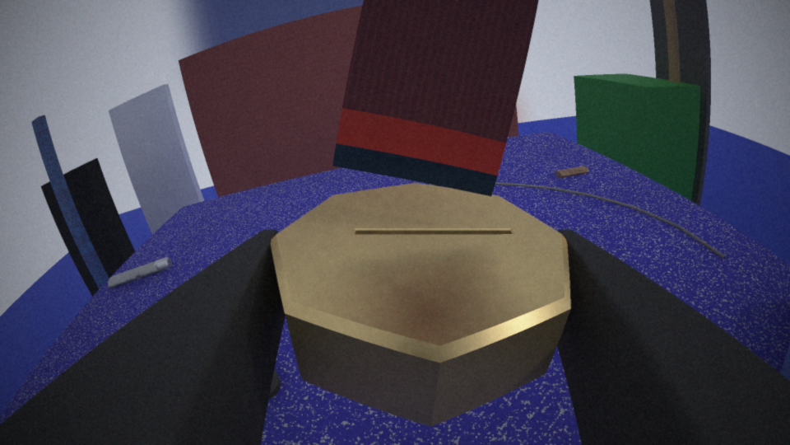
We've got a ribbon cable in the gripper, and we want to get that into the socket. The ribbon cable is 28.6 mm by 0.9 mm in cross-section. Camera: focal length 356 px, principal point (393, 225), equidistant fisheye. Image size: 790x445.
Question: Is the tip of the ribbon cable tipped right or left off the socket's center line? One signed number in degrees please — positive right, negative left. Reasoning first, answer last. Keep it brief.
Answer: Tip at (414, 180)
30 mm back along its center line: (452, 10)
If it were straight, that would be at (416, 2)
The difference has a component of 35.5 px right
At about 6.28 px/mm, that's 35.5 / 6.28 = 5.7 mm
Its tail end leans asin(5.7 / 30) = 11° that way, so its tip points left
Answer: -11
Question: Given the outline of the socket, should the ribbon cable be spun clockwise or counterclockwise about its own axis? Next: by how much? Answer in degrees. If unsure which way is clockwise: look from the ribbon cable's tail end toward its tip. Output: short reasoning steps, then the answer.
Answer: Across its tip, its midline runs from (334, 165) to (489, 195)
Matched to the socket, that would run from (334, 165) to (489, 196)
So it's rolled about 1° counterclockwise
Answer: clockwise, 1°
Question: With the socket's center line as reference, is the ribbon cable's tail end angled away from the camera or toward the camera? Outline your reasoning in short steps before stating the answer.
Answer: If it were straight, the ribbon cable would be seen about 71° from end-on
It's seen about 76° from end-on
Its tail end leans 76 - 71 = 5° away from the camera, so its tip points toward the camera
Answer: away
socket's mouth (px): (435, 231)
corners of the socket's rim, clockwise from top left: (355, 228), (510, 228), (513, 233), (354, 233)
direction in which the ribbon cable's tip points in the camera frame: [-0.20, 0.91, 0.37]
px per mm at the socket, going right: 5.4
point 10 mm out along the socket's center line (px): (438, 180)
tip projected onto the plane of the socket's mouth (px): (413, 230)
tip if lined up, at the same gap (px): (438, 181)
